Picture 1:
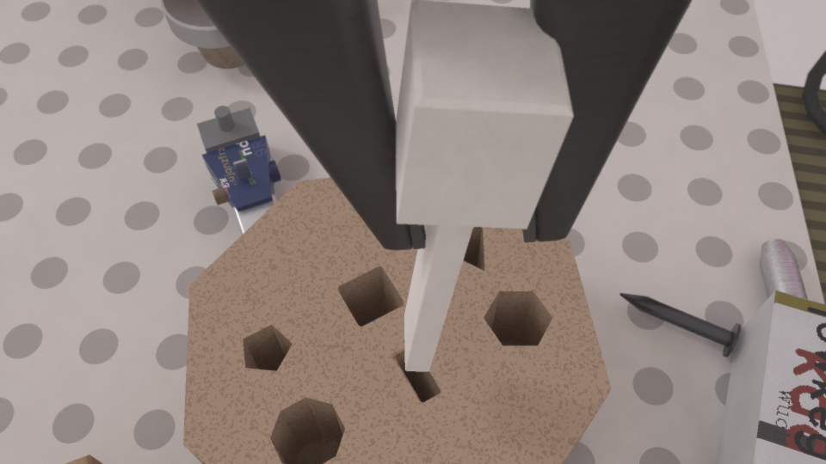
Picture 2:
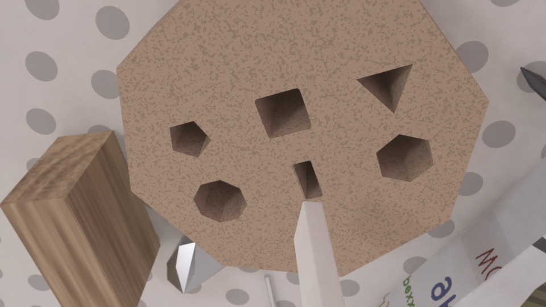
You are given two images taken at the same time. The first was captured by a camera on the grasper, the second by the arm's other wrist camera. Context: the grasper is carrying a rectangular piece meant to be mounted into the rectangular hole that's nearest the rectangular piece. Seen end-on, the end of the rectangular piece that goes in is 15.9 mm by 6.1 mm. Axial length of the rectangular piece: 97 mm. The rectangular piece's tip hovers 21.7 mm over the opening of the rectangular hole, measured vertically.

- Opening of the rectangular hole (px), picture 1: x=417, y=373
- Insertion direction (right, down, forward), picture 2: [0.07, -0.54, 0.84]

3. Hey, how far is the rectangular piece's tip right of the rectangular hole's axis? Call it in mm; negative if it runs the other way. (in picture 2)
0.0
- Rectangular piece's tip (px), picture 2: x=307, y=221
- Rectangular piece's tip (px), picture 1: x=416, y=342
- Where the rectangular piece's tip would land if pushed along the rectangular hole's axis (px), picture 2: x=308, y=181

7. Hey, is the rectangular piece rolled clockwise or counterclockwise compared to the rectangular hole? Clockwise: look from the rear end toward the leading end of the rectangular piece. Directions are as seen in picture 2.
Clockwise

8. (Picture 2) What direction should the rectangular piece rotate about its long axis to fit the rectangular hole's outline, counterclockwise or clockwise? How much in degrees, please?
Counterclockwise, 28°
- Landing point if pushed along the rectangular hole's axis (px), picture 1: x=417, y=373
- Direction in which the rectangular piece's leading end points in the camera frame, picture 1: [-0.11, 0.56, 0.82]
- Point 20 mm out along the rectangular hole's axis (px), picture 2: x=307, y=218
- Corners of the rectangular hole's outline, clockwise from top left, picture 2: x=292, y=165, x=310, y=161, x=323, y=196, x=306, y=200
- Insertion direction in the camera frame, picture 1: [0.01, 0.52, 0.85]
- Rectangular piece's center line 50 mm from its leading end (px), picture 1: x=444, y=232
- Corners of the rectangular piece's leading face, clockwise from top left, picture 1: x=404, y=314, x=427, y=314, x=429, y=371, x=405, y=371
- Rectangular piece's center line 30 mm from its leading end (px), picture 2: x=320, y=295
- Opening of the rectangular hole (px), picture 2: x=308, y=181

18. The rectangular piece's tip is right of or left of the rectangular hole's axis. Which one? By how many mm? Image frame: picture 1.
0.0 mm
